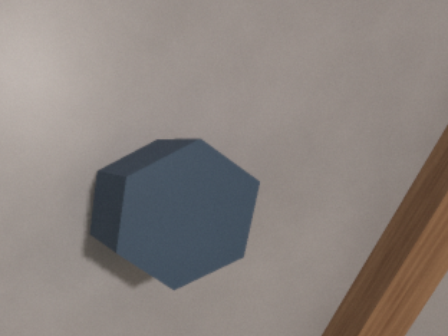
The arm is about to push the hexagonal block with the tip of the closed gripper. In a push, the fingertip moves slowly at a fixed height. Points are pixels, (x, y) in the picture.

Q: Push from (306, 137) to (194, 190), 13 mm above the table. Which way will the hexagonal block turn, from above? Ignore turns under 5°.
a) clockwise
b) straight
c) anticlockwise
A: b
